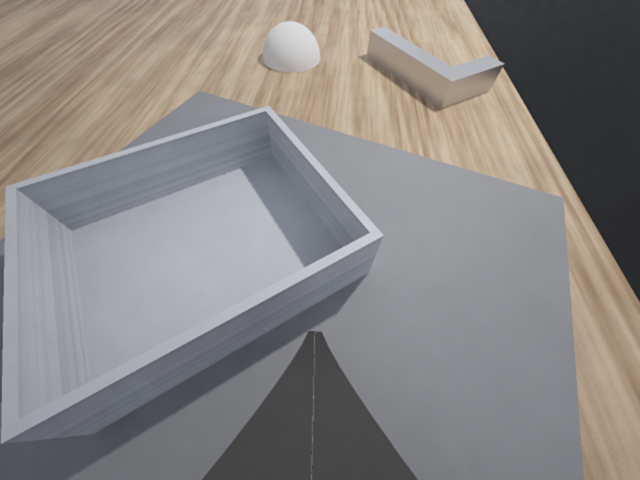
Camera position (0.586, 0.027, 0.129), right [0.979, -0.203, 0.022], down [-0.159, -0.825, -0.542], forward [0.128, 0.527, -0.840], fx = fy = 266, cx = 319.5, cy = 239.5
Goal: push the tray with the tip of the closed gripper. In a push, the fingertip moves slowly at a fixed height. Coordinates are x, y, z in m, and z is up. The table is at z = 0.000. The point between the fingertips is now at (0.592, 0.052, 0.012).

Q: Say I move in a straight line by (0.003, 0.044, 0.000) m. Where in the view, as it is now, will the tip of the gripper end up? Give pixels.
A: (303, 249)

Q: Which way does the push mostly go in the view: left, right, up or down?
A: up

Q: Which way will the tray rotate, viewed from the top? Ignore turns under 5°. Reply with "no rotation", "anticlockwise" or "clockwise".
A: anticlockwise

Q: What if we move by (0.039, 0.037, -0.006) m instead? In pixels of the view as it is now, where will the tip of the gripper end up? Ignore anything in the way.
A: (373, 255)

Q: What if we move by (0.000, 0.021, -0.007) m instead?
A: (306, 297)

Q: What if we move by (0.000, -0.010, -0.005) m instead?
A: (319, 367)

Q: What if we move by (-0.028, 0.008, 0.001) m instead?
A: (246, 332)
